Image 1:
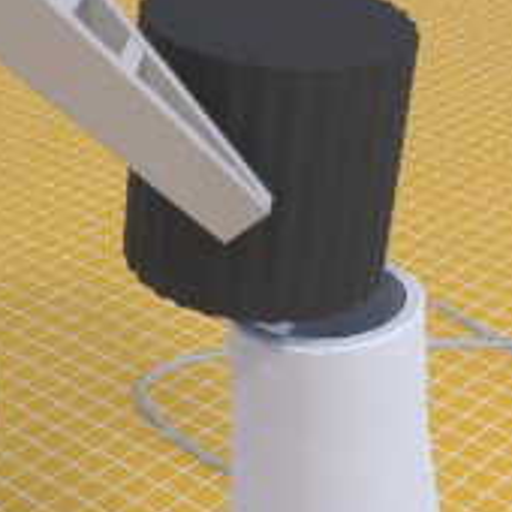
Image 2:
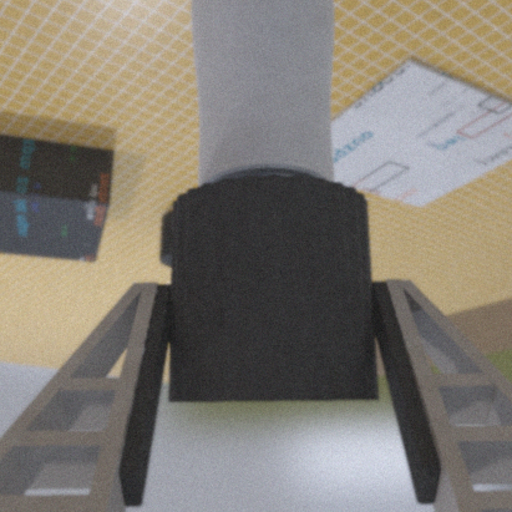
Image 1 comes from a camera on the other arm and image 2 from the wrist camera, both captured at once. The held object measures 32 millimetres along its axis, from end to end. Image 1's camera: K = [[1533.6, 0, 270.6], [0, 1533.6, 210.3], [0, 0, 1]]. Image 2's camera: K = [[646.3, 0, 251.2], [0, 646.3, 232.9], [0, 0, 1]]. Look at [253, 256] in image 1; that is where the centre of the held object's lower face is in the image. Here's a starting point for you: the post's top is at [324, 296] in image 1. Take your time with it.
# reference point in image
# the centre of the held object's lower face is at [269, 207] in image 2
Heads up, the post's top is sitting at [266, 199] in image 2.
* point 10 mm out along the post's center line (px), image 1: [321, 225]
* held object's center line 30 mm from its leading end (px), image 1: [278, 30]
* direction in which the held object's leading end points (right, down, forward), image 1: [-0.10, 0.89, 0.45]
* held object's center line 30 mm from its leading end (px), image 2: [272, 390]
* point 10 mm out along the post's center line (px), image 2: [267, 250]
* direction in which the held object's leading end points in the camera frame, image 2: [-0.01, -0.97, 0.25]
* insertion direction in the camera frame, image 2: [-0.01, -0.92, 0.39]
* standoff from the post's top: 5.7 mm
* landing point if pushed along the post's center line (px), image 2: [268, 177]
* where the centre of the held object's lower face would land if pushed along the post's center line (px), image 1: [256, 295]
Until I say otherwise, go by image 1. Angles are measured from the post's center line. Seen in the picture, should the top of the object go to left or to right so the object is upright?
left
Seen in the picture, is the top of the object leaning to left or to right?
right
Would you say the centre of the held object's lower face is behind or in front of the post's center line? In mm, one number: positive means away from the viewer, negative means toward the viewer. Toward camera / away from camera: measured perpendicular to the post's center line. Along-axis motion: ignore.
1.0
